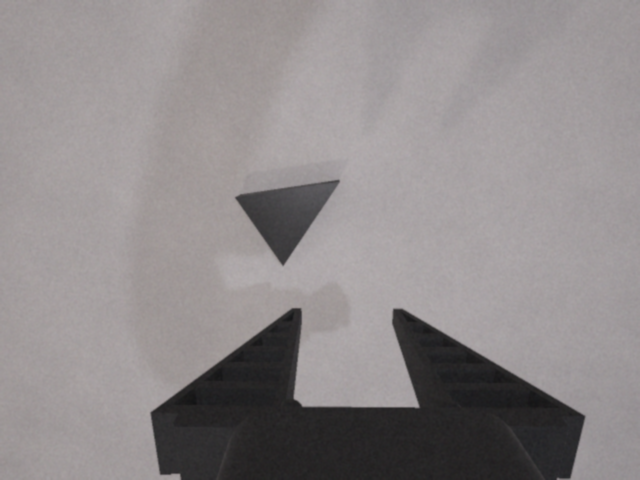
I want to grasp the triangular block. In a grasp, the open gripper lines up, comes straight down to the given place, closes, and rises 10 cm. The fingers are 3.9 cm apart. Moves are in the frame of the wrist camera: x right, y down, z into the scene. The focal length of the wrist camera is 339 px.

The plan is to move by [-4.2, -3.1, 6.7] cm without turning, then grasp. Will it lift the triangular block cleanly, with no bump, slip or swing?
No

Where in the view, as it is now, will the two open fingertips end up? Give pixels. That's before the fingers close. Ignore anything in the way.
[241, 242] and [303, 242]

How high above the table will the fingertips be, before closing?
1.4 cm

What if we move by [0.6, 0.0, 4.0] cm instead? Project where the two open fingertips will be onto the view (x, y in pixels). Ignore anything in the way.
[316, 299] and [387, 299]

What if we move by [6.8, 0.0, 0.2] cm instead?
[458, 314] and [548, 315]

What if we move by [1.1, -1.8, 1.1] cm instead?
[326, 272] and [410, 272]

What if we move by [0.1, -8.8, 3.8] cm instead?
[308, 138] and [380, 138]

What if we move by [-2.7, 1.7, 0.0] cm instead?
[239, 356] and [329, 356]

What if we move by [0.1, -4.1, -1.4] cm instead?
[302, 219] and [402, 219]

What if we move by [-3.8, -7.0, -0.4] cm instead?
[209, 150] and [302, 150]
